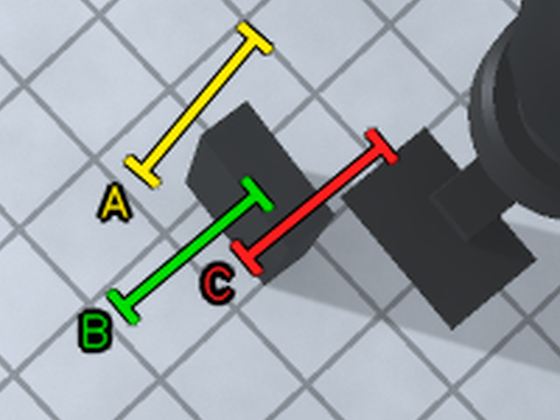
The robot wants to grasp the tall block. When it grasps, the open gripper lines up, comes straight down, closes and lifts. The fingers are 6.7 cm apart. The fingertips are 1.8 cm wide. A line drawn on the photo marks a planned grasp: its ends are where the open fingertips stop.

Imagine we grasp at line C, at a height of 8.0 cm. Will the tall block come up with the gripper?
Yes
